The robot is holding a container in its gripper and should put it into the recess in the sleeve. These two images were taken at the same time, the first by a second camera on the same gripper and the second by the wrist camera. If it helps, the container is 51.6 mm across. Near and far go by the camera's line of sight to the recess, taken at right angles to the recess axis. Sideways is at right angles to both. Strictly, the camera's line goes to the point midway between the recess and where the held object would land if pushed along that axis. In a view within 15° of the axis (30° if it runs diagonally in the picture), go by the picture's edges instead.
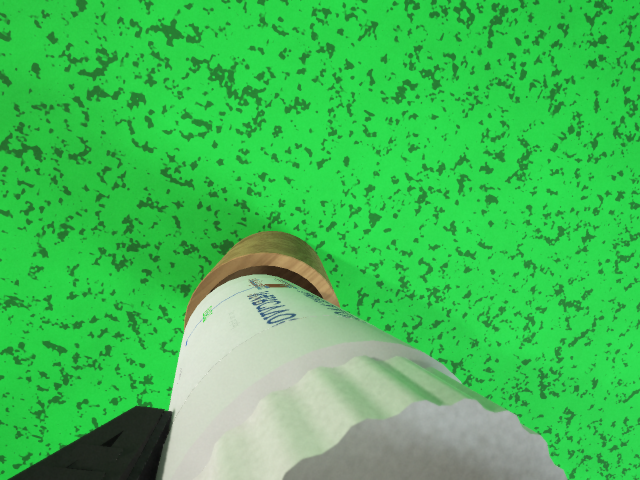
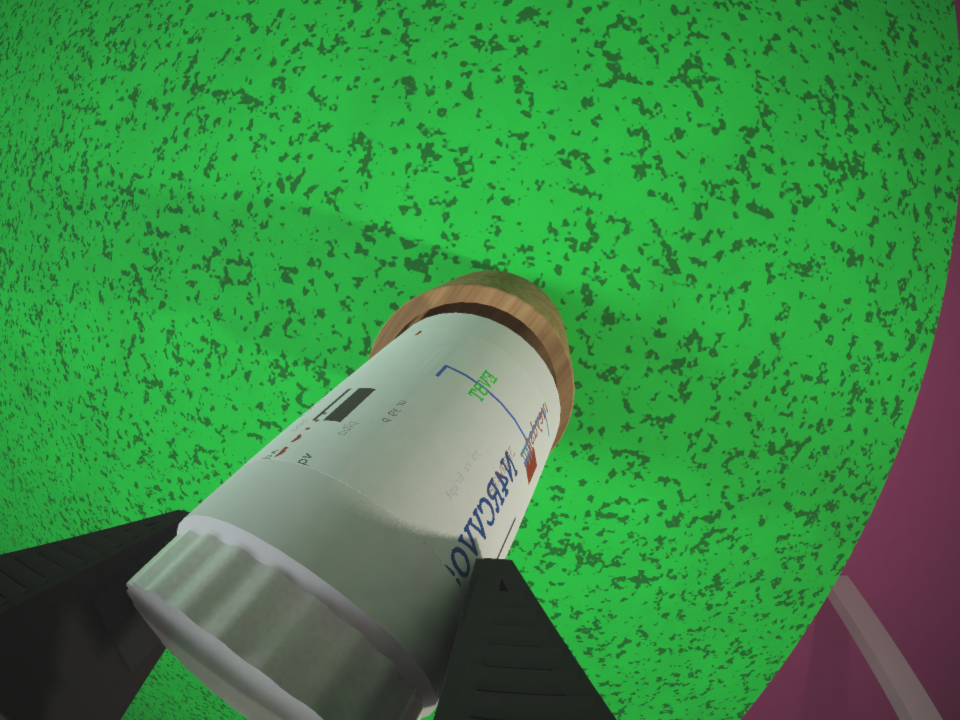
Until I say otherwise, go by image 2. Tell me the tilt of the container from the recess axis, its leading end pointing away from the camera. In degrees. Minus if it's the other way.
-16

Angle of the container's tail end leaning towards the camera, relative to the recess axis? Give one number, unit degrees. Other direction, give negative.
-16

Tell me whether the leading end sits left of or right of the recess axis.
Right

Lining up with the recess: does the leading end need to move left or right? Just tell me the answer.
Left

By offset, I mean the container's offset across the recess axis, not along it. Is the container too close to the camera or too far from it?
Too close

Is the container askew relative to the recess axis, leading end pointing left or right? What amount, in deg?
Right, 6°

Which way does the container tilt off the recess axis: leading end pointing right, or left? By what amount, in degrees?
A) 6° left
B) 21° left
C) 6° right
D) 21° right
C
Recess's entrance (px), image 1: [265, 329]
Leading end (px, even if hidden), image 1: [255, 342]
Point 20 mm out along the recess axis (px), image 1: [261, 355]
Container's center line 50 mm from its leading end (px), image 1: [290, 410]
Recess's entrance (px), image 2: [466, 391]
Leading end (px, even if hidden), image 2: [470, 397]
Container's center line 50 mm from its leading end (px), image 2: [381, 517]
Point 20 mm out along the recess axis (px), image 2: [454, 415]
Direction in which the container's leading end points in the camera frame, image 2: [0.34, -0.42, 0.84]
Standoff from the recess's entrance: 9.0 mm
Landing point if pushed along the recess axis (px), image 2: [475, 387]
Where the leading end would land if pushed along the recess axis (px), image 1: [258, 331]

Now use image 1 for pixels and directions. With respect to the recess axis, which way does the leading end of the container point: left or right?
Left

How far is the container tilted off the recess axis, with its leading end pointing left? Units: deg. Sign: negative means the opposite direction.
+13

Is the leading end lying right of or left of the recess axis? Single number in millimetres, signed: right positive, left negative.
-2.7

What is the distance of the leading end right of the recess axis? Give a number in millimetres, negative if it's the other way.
-2.7
